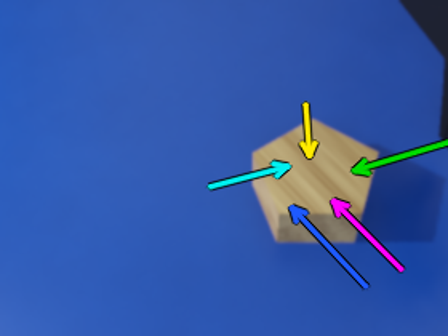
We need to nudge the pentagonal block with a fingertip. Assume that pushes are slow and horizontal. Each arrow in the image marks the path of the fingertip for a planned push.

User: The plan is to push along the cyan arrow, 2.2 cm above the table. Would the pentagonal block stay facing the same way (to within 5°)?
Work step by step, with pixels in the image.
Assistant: The push goes from (210, 186) to (287, 166).
In the image, it goes mostly right.
The center of mass is at (314, 184). Projected to the push's height, it's at (315, 174).
The push's line passes above the center of mass.
Pushing right, above the center of mass, turns it clockwise.
Answer: No.
